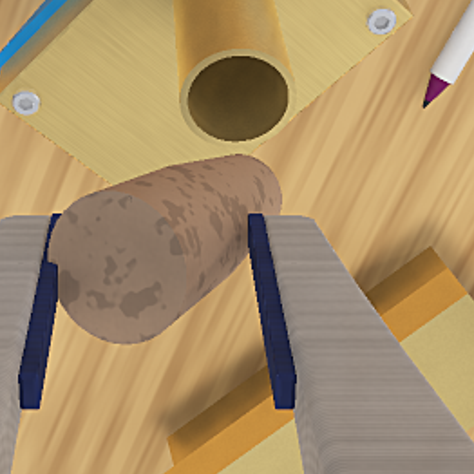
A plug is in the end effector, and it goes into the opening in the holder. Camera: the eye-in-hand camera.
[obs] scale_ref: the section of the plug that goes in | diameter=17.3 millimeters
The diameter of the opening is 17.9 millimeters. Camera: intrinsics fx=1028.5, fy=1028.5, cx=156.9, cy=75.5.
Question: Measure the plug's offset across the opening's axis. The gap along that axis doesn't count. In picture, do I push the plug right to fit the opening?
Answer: Yes

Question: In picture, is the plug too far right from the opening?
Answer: No

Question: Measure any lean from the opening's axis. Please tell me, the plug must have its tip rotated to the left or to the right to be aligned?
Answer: To the left.

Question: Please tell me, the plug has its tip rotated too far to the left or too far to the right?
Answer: Too far to the right.

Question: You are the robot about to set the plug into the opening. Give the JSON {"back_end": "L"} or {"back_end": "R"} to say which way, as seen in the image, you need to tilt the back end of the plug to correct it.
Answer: {"back_end": "R"}

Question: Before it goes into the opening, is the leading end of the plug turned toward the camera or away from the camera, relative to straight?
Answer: away

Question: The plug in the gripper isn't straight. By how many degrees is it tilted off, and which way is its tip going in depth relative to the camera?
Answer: 29°, tip away from the camera

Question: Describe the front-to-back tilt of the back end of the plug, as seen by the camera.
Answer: Leaning toward the camera
